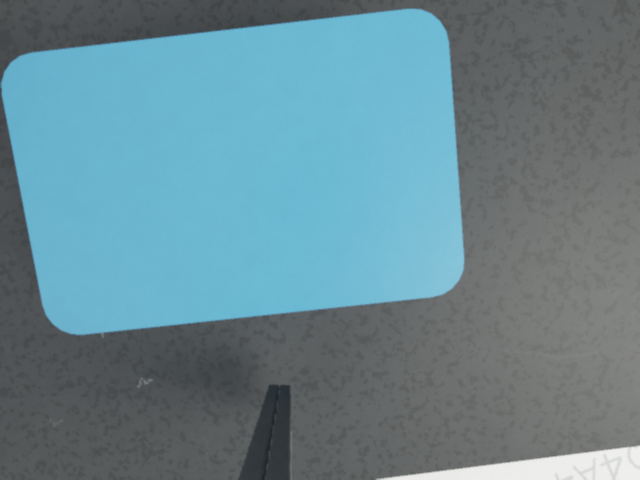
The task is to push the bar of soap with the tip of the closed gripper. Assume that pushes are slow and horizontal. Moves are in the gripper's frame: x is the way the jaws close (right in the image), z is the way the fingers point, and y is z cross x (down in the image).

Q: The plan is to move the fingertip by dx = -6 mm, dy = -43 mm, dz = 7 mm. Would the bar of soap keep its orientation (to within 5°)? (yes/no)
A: yes

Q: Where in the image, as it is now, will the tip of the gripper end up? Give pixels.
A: (254, 245)
